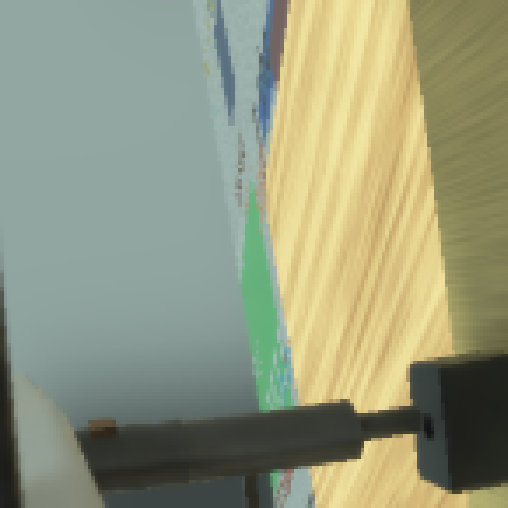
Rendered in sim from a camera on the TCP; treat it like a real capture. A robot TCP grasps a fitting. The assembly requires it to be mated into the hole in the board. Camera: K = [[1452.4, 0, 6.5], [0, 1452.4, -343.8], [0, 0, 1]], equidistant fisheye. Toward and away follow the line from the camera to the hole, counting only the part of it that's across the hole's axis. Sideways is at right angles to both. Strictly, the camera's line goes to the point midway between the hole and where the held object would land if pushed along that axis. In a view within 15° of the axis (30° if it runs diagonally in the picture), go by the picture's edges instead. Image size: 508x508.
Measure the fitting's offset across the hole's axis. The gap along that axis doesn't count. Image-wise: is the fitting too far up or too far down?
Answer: Too far up

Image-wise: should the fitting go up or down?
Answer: Down
